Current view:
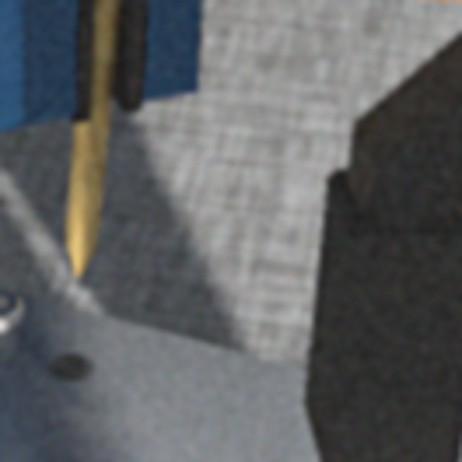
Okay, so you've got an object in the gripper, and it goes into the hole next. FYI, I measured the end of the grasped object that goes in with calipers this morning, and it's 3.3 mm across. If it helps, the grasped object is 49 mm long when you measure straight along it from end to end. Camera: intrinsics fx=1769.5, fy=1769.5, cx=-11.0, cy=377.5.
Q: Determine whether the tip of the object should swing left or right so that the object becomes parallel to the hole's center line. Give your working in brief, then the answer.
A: Tip at (78, 275)
30 mm back along its center line: (99, 33)
If it were straight, that would be at (81, 10)
The difference has a component of 17.8 px right
At about 10.88 px/mm, that's 17.8 / 10.88 = 1.6 mm
Its rear end leans asin(1.6 / 30) = 3° that way, so its tip points left
Answer: right
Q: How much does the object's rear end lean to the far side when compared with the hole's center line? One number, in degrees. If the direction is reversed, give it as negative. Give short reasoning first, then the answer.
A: If it were straight, the object would be seen about 55° from end-on
It's seen about 48° from end-on
Its rear end leans 55 - 48 = 7° to the near side, so its tip points to the far side
Answer: -7
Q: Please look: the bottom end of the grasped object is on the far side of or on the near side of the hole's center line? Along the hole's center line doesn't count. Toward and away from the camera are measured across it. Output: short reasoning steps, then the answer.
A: Tip at (78, 275), hole at (72, 367)
Gap along the axis ≈ 13.3 mm
Pushed straight in, it lands at (77, 376)
Its miss has a component of 8.3 px to the near side
Scale that way ≈ 5.71 px/mm
Offset = 8.3 / 5.71 = 1.5 mm
Answer: near side
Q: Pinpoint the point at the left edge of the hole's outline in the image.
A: (49, 367)
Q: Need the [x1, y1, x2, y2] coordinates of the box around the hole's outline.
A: [49, 353, 94, 381]
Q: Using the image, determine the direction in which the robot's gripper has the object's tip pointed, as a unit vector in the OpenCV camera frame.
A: [-0.03, 0.69, 0.72]
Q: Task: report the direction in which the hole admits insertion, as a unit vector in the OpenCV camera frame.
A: [0.02, 0.78, 0.62]
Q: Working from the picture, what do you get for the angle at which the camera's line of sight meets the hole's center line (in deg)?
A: 52
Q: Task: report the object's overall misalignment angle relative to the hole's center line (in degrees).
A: 8
